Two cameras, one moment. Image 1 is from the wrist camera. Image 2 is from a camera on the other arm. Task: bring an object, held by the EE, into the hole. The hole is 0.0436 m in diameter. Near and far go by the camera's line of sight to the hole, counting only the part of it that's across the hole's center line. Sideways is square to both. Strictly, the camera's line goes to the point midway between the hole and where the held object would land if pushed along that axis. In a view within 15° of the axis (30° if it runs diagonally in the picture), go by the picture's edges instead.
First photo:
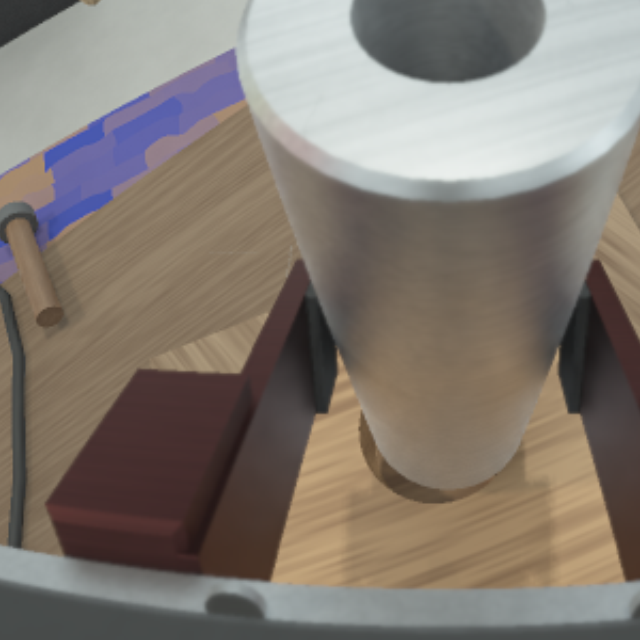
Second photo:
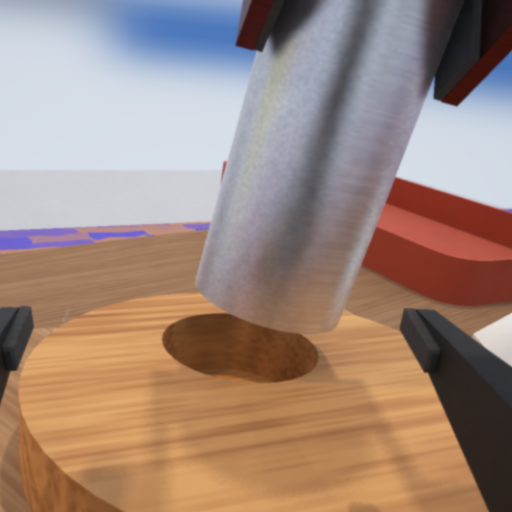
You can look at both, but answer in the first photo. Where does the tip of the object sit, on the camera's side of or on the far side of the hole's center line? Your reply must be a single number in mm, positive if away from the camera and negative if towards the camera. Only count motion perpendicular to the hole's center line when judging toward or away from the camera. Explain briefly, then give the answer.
The first photo: leading end at (447, 413), hole at (436, 425)
The second photo: leading end at (266, 299), hole at (239, 344)
Let g be the gap along the axis, d the offset away from the first photo's camera, and s the offset to the right in the first photo
s ≈ 4.2 mm
In the first photo it looks 1.0 mm out along the axis: 0.3 g + 0.95 d - 0.03 s = 1.0
In the second photo it looks 13.0 mm out along the axis: 0.91 g + 0.33 d + 0.27 s = 13.0
Solving: g = 14.2 mm, d = -3.3 mm
Final answer: -3.3

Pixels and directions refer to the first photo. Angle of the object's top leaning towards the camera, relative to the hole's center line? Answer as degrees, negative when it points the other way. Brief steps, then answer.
Leading end at (447, 413)
50 mm back along its center line: (447, 345)
If it were straight, that would be at (409, 343)
The difference has a component of 20.1 px towards the camera
At about 4.79 px/mm, that's 20.1 / 4.79 = 4.2 mm
Its top leans asin(4.2 / 50) = 5° that way, so its leading end points away from the camera
Final answer: 5

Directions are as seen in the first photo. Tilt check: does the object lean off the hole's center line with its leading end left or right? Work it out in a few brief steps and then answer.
Leading end at (447, 413)
50 mm back along its center line: (447, 345)
If it were straight, that would be at (409, 343)
The difference has a component of 31.8 px right
At about 5.21 px/mm, that's 31.8 / 5.21 = 6.1 mm
Its top leans asin(6.1 / 50) = 7° that way, so its leading end points left
Final answer: Left

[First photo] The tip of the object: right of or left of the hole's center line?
Right
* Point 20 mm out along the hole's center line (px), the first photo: (423, 405)
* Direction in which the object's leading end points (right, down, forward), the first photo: [0.00, 0.51, 0.86]
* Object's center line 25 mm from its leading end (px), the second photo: (296, 208)
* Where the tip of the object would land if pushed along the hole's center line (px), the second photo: (259, 347)
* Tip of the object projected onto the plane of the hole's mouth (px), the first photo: (455, 427)
